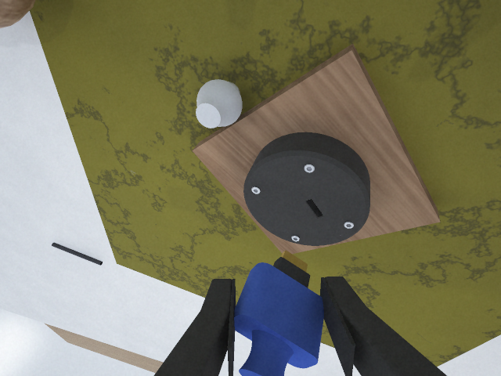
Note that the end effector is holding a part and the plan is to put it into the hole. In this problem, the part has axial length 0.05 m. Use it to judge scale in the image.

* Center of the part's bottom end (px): (295, 258)
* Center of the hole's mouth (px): (314, 208)
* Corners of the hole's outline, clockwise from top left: (305, 201), (311, 199), (323, 216), (317, 217)
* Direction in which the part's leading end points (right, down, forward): [0.32, -0.57, 0.76]

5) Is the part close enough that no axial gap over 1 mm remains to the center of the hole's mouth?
No
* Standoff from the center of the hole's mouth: 38 mm
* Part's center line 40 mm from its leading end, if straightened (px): (272, 354)
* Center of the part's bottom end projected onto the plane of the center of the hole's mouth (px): (308, 200)
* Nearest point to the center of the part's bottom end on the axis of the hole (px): (302, 267)

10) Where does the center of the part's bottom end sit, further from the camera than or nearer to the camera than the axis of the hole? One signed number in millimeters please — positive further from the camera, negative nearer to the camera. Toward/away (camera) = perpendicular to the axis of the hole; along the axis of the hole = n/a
-5

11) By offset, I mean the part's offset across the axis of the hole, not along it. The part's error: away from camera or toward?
Toward the camera.

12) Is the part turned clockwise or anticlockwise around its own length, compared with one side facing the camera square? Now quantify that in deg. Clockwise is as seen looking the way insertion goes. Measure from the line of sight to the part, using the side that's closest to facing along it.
Clockwise, 24°

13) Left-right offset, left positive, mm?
4 mm

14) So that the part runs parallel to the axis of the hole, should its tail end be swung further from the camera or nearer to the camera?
Further

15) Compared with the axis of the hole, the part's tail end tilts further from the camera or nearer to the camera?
Nearer

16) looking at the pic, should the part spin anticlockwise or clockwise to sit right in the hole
clockwise

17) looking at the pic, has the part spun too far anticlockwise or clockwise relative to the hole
anticlockwise

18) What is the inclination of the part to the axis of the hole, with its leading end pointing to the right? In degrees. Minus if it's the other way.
1

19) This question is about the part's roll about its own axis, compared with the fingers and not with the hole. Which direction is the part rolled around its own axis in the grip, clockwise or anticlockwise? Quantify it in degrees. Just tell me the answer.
Clockwise, 28°
